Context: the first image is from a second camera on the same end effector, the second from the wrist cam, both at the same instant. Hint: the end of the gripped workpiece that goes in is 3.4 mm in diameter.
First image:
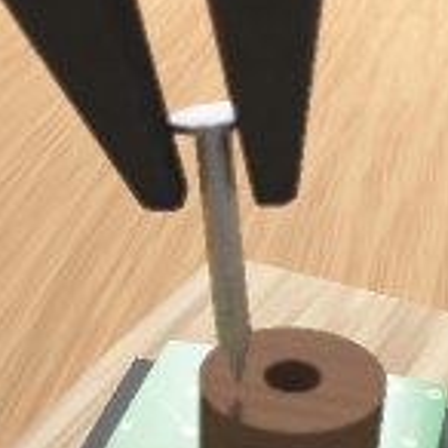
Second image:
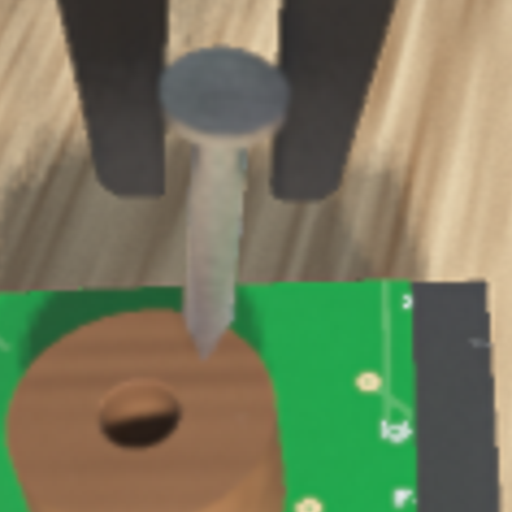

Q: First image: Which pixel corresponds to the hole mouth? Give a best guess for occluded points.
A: [292, 375]

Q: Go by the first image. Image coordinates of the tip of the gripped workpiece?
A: [239, 381]

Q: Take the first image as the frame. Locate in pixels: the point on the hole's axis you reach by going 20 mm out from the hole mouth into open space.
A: [307, 197]

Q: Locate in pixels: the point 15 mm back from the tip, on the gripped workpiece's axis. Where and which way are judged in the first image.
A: [223, 240]

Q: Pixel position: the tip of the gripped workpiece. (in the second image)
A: [204, 356]

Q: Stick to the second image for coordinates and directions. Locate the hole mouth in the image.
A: [139, 413]

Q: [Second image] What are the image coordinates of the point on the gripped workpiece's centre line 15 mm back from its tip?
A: [214, 224]

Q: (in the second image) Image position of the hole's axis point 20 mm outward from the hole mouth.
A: [93, 219]

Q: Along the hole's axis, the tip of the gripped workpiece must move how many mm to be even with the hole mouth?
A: 1.1 mm

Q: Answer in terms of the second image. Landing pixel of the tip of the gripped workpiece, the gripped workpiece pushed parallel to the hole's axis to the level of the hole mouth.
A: [205, 366]

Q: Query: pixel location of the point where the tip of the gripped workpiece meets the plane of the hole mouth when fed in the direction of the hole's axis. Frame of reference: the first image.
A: [239, 391]

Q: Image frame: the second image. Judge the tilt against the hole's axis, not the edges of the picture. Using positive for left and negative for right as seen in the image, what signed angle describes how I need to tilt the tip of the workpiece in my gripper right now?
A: -8°

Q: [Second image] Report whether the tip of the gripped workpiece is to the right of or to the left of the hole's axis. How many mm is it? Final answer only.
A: Right, 5.4 mm

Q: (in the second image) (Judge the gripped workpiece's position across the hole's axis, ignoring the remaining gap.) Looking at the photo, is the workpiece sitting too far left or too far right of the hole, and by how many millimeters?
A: Too far right, 5.4 mm

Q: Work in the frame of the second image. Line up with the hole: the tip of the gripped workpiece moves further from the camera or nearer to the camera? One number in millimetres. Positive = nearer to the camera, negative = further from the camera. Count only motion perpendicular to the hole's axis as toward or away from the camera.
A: 3.0

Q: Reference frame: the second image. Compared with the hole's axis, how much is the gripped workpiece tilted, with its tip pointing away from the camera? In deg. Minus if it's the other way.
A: 6

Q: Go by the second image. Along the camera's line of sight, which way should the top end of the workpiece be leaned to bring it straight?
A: Away from the camera
